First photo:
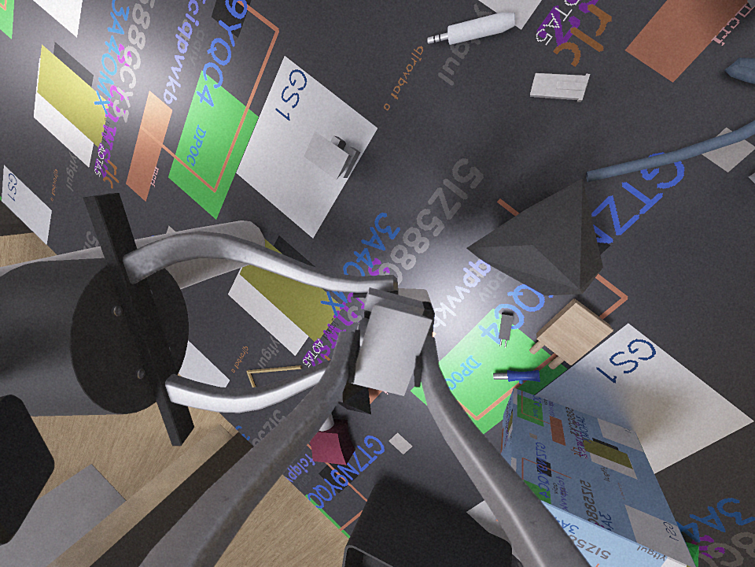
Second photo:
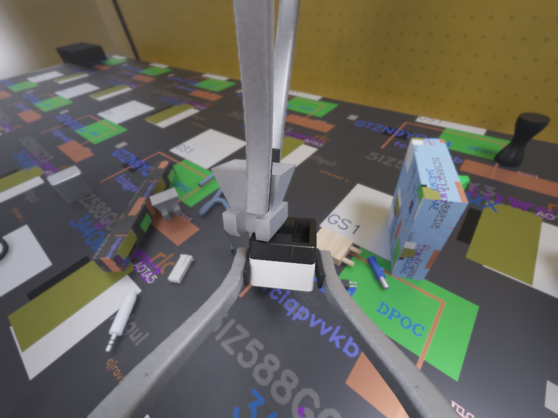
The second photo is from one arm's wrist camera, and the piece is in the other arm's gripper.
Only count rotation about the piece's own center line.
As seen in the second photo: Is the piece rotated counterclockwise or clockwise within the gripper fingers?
Clockwise
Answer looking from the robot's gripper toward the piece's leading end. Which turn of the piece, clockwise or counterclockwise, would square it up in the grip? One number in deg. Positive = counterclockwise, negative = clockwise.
14
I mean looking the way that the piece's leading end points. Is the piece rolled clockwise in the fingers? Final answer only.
Yes
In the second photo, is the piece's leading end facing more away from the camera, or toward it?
Away
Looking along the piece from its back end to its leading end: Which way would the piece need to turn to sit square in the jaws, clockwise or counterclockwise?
Counterclockwise
